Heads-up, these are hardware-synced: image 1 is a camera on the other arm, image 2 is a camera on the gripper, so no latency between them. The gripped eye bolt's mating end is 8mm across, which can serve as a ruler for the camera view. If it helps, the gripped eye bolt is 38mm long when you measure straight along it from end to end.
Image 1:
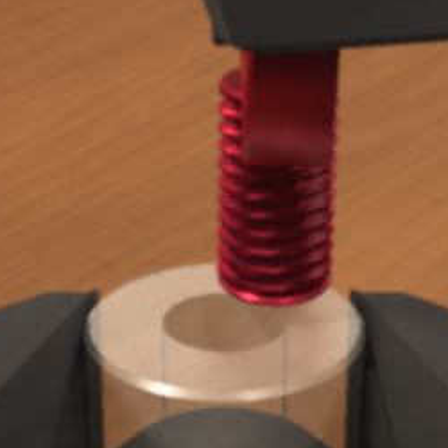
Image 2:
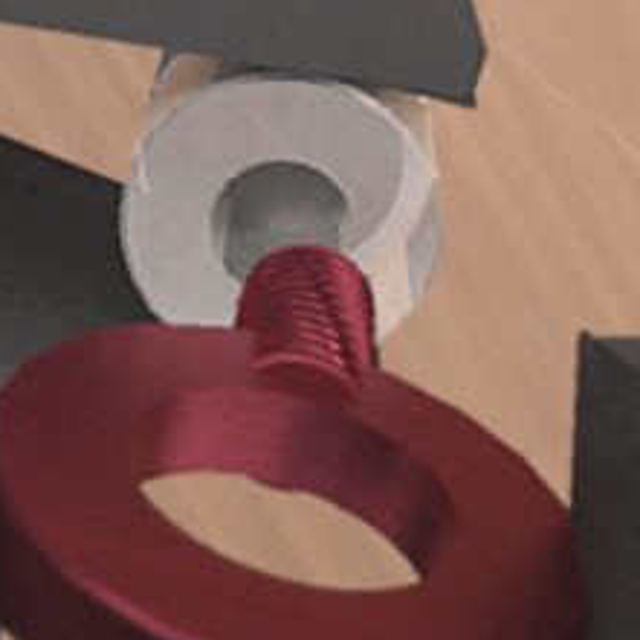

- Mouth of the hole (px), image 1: (224, 321)
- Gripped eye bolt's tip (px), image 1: (273, 280)
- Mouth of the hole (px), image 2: (281, 228)
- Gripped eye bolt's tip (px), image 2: (306, 304)
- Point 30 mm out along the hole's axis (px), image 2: (262, 501)
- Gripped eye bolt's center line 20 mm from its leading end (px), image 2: (286, 484)
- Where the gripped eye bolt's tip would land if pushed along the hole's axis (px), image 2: (307, 291)
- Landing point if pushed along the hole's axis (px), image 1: (273, 303)

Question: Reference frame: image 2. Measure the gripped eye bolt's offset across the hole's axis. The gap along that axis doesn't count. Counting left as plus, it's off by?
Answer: -2 mm

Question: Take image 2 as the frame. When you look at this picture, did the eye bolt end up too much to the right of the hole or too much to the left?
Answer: right

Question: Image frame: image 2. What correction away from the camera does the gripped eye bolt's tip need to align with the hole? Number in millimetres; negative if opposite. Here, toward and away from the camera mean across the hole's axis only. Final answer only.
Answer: -4

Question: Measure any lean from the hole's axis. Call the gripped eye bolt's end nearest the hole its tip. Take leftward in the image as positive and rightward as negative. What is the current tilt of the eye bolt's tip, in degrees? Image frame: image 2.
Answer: -2°

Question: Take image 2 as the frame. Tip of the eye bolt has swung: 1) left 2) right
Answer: 2

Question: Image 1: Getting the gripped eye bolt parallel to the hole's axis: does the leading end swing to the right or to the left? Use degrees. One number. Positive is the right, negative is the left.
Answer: 1

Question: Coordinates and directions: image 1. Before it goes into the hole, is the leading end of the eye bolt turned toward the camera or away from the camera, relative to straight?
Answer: away

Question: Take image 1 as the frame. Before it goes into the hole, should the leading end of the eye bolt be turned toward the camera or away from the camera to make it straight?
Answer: toward
